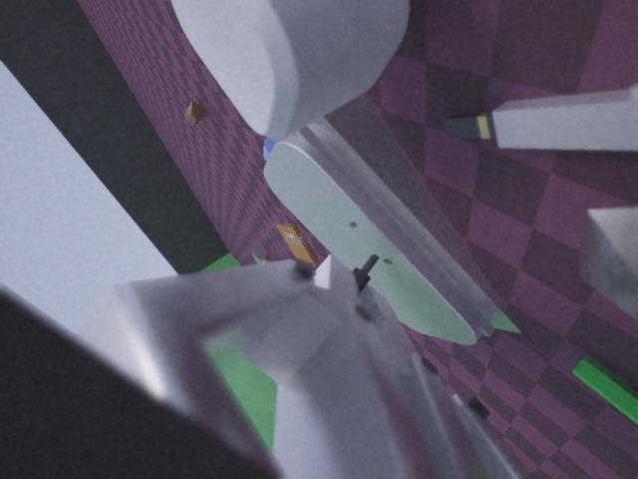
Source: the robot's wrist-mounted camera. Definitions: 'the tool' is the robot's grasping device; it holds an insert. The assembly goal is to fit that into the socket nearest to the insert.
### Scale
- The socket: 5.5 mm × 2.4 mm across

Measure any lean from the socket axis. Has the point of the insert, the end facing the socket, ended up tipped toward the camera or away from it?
Toward the camera

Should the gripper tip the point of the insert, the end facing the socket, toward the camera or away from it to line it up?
Away from it

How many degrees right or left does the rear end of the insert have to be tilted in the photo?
4° left.

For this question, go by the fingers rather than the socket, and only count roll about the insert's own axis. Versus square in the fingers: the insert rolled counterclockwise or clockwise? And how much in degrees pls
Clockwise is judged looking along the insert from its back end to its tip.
Unclear from this view: probably between 22° clockwise and 11° counterclockwise. A closer look or another angle would help.

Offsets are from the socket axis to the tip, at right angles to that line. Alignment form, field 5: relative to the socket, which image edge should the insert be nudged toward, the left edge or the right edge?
Right edge

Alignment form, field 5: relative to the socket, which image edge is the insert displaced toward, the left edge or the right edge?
Left edge

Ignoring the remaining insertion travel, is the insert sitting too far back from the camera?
No.

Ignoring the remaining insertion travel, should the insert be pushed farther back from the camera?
Yes.

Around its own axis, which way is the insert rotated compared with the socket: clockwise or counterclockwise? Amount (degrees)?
Unclear from this view: somewhere between 24° clockwise and 8° counterclockwise. A closer look or another angle would help.
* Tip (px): [375, 256]
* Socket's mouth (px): [387, 261]
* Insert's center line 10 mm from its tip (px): [359, 278]
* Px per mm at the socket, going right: 2.8
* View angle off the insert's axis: 78°
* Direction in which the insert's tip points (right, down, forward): [0.61, -0.78, 0.18]
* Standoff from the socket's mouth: 3 mm
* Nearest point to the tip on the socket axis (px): [382, 267]
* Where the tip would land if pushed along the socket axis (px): [381, 249]
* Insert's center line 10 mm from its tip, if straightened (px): [357, 276]
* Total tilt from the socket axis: 9°
